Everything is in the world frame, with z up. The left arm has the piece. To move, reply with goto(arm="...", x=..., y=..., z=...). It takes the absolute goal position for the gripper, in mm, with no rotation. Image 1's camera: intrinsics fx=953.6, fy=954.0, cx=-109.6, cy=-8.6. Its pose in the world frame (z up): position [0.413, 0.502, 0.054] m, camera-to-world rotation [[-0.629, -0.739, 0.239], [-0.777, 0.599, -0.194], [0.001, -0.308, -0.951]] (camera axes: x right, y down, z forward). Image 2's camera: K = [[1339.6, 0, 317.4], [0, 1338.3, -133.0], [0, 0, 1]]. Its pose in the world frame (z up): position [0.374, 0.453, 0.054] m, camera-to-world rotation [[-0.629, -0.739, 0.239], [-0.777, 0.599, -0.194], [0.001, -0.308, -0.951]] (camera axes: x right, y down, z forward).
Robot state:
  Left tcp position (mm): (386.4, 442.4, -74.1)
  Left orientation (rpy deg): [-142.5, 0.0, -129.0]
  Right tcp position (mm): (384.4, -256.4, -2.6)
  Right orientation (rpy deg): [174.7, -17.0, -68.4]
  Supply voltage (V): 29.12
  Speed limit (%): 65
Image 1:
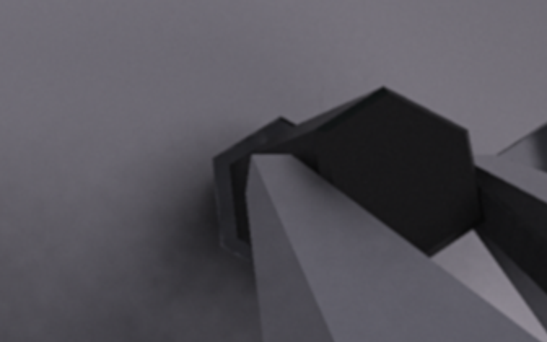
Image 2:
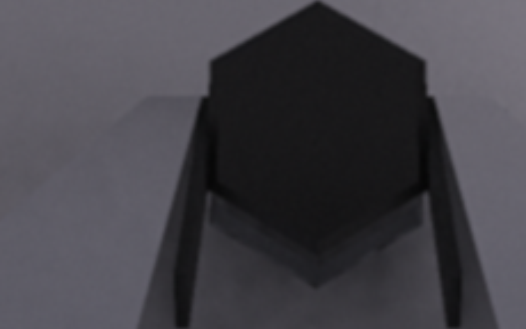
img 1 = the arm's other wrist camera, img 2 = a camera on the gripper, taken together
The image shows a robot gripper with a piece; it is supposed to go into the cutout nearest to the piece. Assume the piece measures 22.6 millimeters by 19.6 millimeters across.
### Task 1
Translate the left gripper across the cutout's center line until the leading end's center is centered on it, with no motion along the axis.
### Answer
goto(arm="left", x=386.5, y=442.5, z=-74.1)
